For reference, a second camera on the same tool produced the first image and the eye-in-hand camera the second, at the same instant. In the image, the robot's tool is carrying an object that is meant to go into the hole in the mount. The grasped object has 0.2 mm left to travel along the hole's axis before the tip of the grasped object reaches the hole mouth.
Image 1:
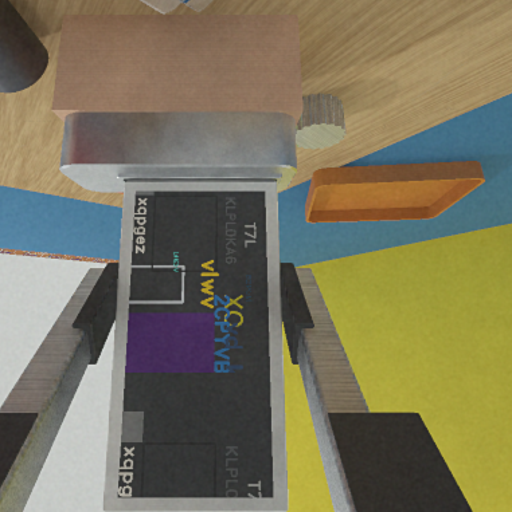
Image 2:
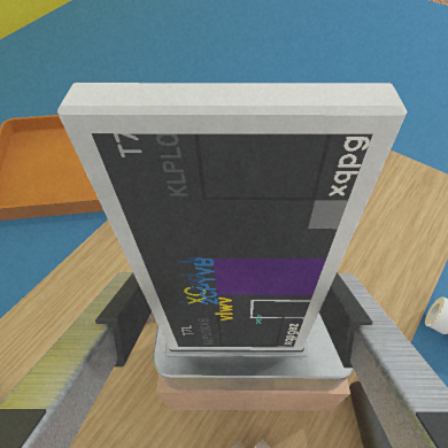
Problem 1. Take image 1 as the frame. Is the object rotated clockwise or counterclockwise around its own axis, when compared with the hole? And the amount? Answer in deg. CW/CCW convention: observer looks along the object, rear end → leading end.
0 degrees
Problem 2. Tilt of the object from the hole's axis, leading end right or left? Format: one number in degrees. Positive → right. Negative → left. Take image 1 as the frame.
0
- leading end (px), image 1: [201, 182]
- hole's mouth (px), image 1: [200, 182]
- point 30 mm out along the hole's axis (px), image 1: [199, 250]
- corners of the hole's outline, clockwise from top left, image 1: [121, 178], [277, 178], [274, 185], [128, 185]
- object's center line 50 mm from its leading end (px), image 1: [199, 299]
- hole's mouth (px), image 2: [236, 340]
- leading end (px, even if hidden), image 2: [236, 340]
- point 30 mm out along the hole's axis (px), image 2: [236, 313]
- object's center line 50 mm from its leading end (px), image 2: [235, 288]
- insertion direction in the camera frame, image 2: [0.00, 0.58, 0.82]
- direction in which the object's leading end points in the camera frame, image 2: [0.00, 0.58, 0.82]
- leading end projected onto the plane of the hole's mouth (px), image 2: [236, 340]
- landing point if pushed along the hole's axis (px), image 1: [201, 182]
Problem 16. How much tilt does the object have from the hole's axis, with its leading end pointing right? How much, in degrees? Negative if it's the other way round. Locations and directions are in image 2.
0
